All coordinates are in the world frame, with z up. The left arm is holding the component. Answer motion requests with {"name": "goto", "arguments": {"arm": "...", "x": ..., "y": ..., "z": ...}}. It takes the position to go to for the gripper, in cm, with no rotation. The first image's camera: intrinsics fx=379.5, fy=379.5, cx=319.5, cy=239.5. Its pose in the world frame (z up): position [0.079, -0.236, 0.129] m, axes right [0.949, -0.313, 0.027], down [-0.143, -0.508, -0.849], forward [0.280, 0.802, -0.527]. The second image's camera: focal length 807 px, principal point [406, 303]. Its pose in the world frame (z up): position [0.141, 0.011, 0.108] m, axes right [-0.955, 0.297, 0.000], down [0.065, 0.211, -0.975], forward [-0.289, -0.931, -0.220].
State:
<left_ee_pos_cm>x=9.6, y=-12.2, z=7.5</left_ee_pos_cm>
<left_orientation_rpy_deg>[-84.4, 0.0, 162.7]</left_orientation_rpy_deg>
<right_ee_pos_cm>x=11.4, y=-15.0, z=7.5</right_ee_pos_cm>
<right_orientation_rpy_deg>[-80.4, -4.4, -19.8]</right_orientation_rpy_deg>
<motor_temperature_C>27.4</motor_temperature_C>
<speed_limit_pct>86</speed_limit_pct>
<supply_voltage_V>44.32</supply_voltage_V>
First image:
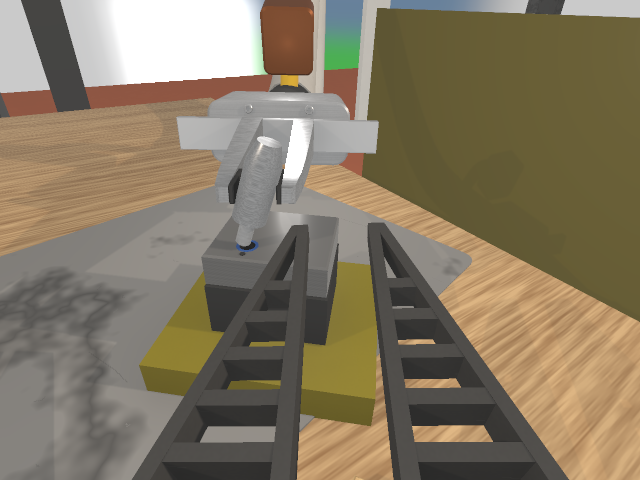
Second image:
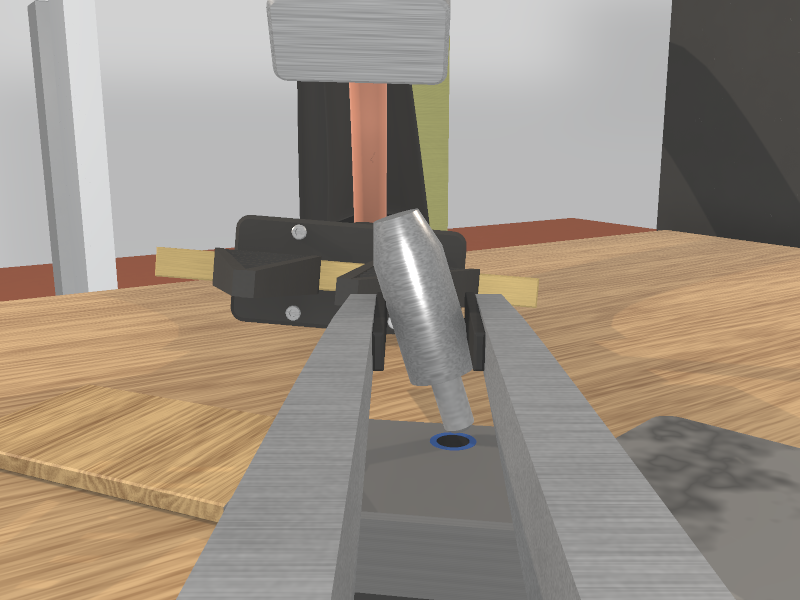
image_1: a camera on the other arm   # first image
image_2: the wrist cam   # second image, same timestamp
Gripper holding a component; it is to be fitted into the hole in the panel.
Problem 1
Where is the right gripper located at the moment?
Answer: x=11.4, y=-15.0, z=7.5

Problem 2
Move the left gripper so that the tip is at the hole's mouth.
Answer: {"name": "goto", "arguments": {"arm": "left", "x": 9.8, "y": -12.1, "z": 7.3}}

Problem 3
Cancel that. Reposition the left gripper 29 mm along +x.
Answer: {"name": "goto", "arguments": {"arm": "left", "x": 12.5, "y": -12.2, "z": 7.5}}
